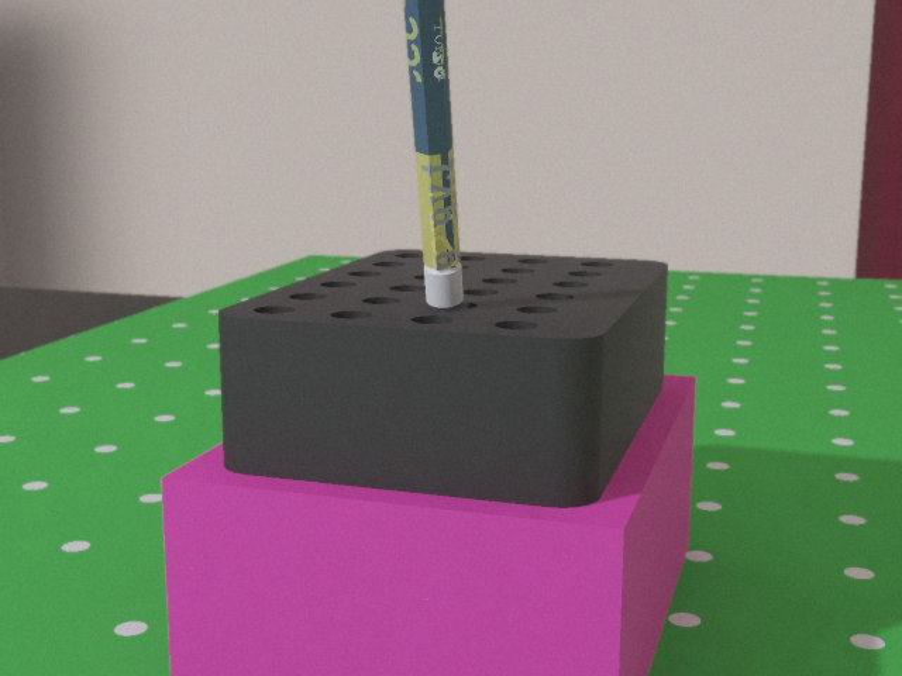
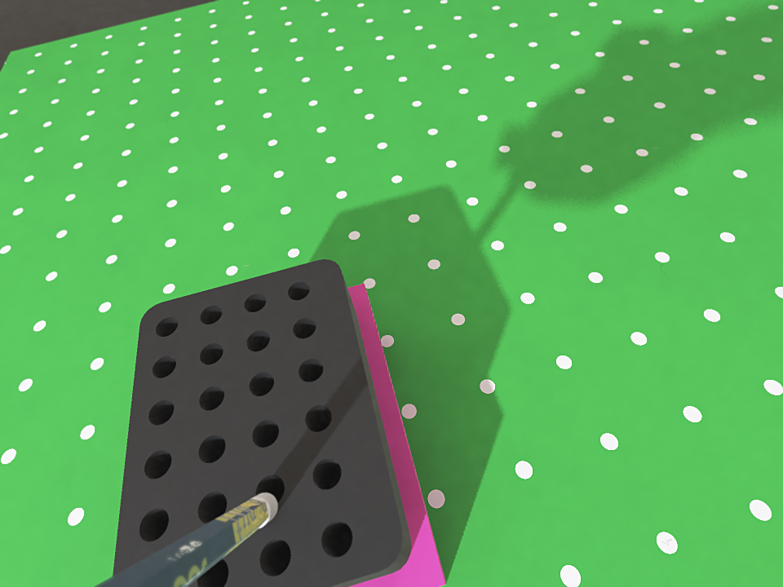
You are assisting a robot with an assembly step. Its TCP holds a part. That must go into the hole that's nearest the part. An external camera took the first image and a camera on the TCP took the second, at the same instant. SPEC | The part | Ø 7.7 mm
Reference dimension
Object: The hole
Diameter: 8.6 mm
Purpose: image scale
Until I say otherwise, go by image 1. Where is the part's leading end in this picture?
[445, 303]
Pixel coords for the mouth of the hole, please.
[457, 305]
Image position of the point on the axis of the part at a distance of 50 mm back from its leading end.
[428, 69]
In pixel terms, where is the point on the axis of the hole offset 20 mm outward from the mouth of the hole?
[457, 210]
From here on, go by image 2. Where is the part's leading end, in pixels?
[265, 506]
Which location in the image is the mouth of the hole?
[270, 490]
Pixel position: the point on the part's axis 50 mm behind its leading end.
[182, 563]
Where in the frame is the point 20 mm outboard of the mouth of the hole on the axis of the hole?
[242, 477]
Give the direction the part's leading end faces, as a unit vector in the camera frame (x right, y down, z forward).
[0.00, 0.29, 0.96]
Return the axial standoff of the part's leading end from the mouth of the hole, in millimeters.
1 mm
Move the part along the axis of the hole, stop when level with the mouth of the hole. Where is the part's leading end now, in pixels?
[266, 507]
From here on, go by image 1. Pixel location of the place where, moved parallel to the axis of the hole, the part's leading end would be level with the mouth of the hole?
[445, 308]
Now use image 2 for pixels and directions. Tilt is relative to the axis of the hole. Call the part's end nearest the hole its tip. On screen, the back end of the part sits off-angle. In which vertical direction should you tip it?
Up
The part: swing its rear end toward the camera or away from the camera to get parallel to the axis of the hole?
away
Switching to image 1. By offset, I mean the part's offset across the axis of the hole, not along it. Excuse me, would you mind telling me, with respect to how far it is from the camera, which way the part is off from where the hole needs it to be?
Too near the camera
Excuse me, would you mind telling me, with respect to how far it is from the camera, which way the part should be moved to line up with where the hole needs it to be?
Farther from the camera
